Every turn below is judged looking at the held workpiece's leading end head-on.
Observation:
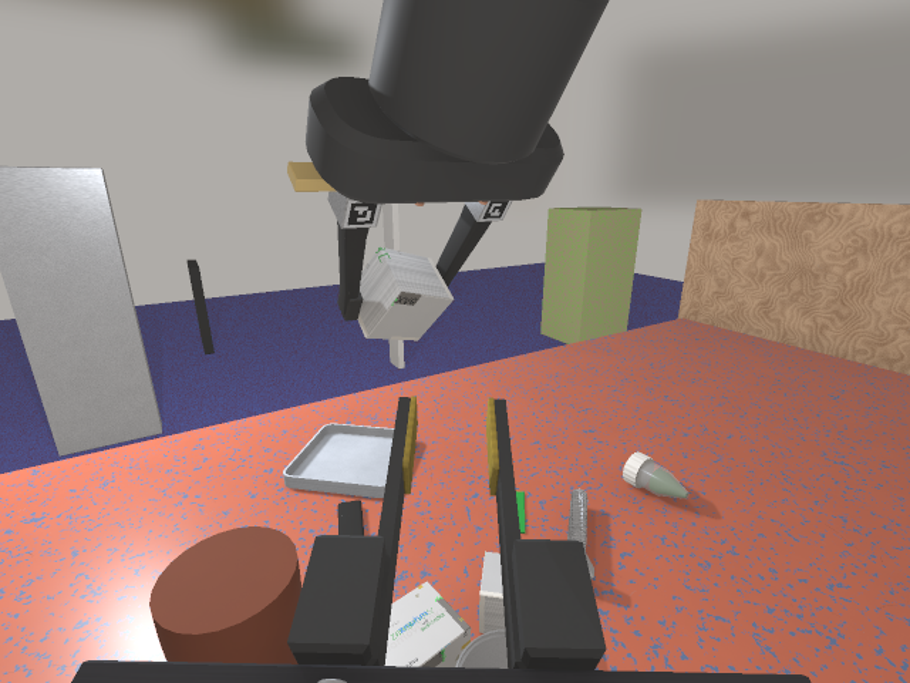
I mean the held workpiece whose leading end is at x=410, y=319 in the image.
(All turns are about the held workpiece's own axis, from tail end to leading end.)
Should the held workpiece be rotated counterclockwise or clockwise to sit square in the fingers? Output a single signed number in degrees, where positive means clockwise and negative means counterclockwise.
-19
